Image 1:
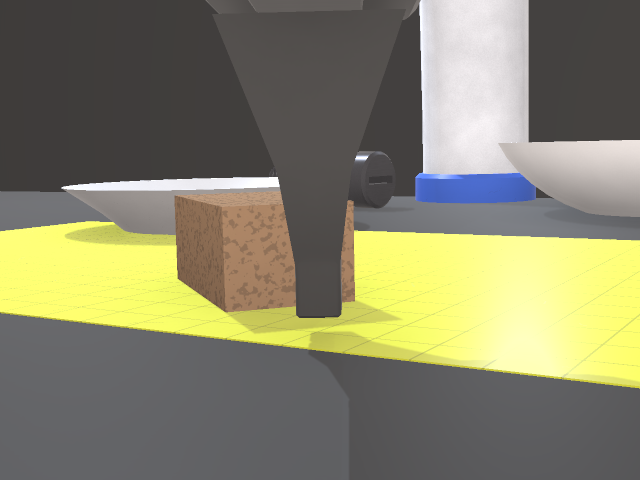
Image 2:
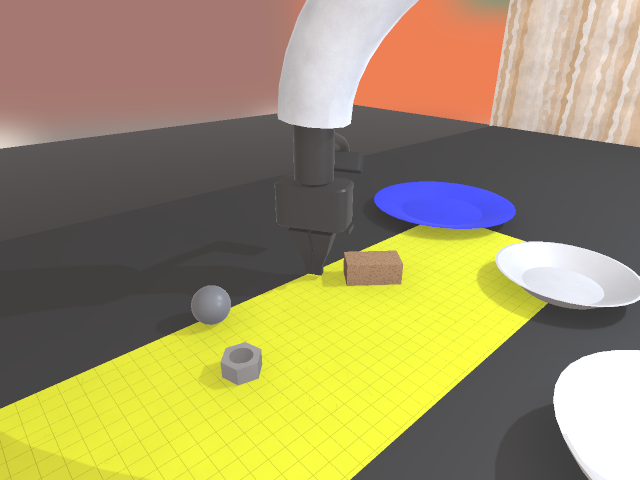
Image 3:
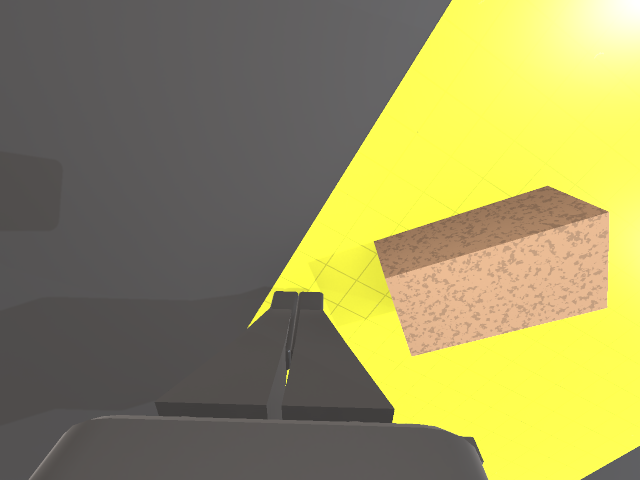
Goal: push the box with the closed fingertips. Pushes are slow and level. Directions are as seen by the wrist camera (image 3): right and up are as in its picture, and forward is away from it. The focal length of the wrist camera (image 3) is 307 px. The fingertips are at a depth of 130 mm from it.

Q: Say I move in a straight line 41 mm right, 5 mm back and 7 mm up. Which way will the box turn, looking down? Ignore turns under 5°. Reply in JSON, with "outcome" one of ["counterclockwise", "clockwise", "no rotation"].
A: {"outcome": "no rotation"}

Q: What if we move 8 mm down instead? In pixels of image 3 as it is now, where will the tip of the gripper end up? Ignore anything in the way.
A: (298, 320)
